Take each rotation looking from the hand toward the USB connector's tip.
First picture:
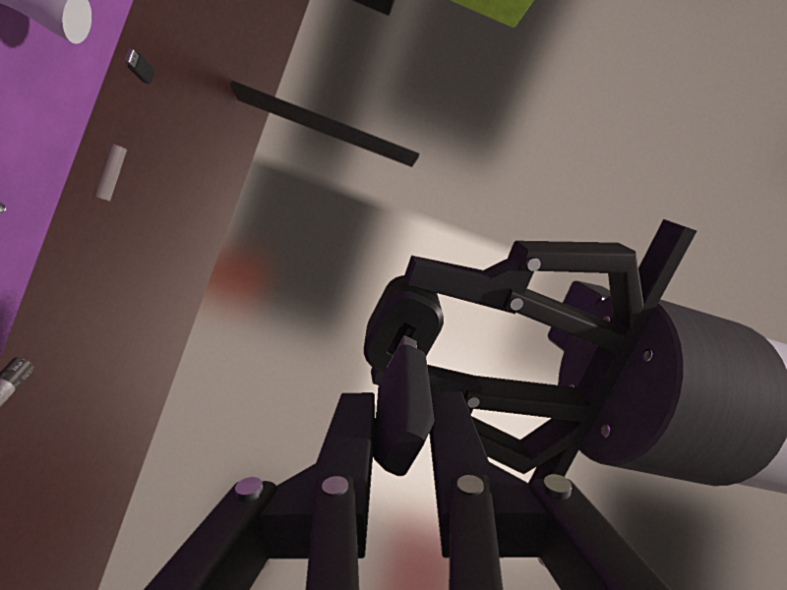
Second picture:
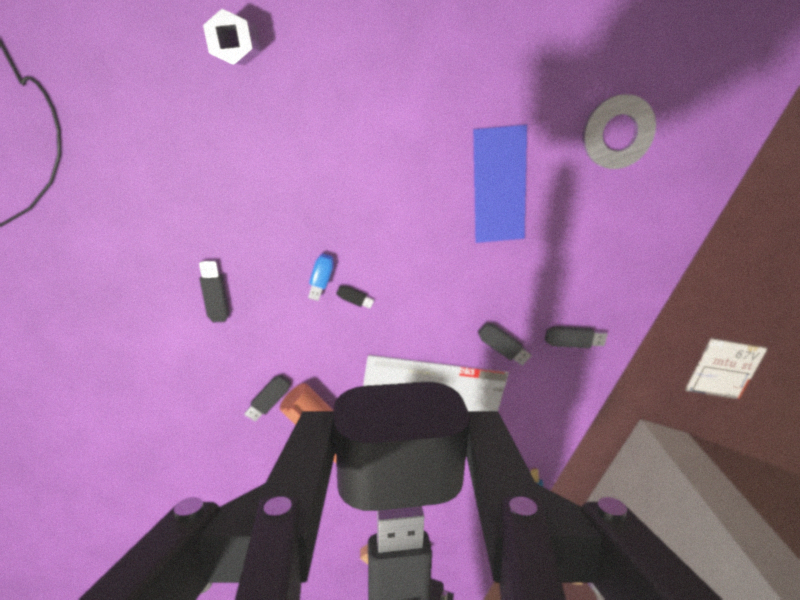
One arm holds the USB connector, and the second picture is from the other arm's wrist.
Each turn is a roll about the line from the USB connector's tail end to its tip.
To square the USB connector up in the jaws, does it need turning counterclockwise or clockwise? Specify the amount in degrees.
Counterclockwise, 27°
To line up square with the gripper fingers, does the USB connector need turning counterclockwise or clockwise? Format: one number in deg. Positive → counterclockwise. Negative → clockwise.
27
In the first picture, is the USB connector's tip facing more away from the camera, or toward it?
Away
